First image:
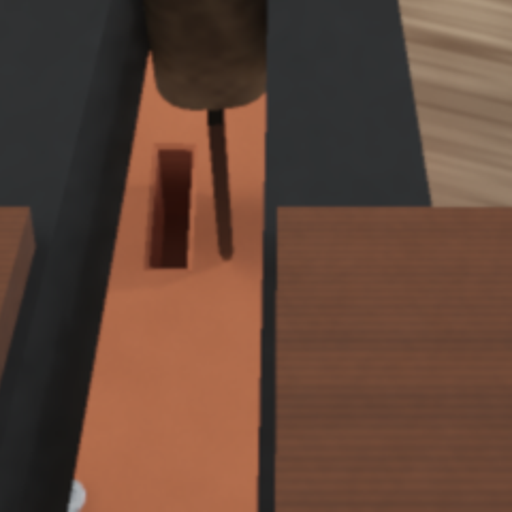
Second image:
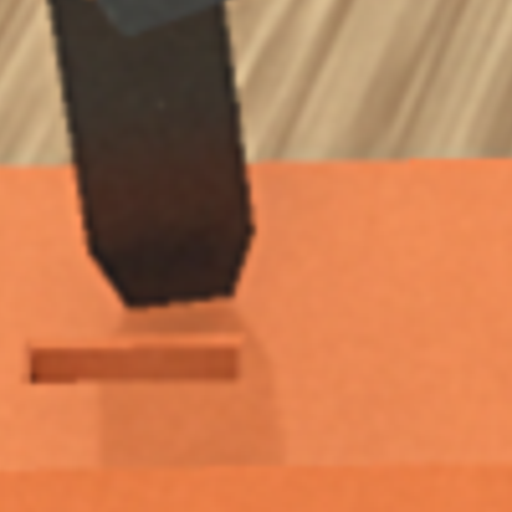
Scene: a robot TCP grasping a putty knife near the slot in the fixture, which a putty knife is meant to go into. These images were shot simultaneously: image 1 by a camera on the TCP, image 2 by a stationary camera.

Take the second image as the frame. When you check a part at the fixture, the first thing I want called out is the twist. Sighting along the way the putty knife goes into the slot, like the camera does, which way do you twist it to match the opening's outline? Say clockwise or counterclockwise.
clockwise

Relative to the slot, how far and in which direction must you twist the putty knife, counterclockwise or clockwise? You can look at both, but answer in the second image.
Twist it 5° clockwise.

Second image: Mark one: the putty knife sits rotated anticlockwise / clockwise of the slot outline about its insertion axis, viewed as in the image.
anticlockwise

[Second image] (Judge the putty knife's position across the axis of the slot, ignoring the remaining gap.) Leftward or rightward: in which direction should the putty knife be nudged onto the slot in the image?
Leftward

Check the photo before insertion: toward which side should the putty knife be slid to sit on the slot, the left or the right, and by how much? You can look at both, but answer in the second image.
The left, 4.7 mm

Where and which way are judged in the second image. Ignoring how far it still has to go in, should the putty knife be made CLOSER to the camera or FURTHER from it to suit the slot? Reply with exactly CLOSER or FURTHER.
CLOSER

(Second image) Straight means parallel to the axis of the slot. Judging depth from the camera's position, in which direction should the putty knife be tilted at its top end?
Away from the camera's position

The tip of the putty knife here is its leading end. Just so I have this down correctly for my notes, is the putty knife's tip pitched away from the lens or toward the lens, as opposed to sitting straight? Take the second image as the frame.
Away

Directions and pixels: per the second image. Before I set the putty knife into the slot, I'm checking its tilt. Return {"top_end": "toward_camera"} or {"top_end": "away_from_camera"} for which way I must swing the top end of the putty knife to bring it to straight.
{"top_end": "away_from_camera"}

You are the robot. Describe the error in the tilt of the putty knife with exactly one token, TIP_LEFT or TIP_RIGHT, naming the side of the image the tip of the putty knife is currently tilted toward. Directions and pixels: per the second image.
TIP_RIGHT

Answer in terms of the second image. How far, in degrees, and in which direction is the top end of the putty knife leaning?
4° to the left
